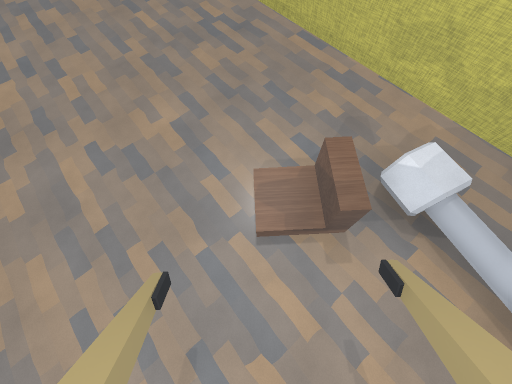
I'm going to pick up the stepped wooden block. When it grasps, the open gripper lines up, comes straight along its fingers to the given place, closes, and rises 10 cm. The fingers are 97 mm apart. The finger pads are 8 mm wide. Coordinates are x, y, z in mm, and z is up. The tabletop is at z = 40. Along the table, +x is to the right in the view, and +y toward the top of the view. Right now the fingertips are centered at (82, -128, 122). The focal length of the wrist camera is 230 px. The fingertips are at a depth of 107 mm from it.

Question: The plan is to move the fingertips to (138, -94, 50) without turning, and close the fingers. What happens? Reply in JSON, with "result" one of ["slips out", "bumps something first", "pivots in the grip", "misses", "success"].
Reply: {"result": "misses"}

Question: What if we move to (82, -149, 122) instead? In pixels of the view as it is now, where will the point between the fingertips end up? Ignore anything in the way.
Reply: (275, 323)

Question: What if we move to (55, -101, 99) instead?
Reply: (227, 230)

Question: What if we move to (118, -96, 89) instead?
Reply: (327, 225)

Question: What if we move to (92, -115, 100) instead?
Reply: (289, 252)
